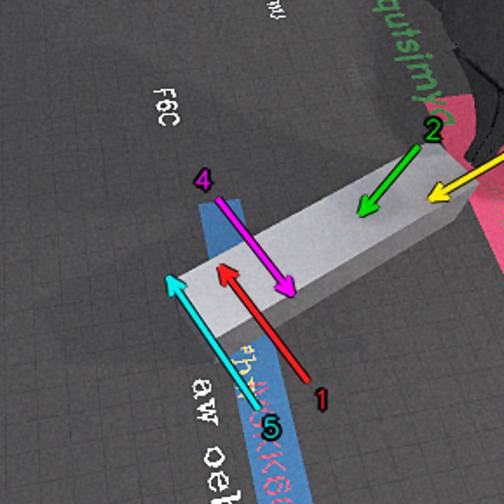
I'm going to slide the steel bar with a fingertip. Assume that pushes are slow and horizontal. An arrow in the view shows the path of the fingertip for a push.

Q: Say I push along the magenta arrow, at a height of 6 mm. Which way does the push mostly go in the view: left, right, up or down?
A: down

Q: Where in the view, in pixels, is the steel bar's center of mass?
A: (329, 246)

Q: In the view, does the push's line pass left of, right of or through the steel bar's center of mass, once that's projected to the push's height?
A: Left of it

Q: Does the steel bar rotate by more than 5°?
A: Yes
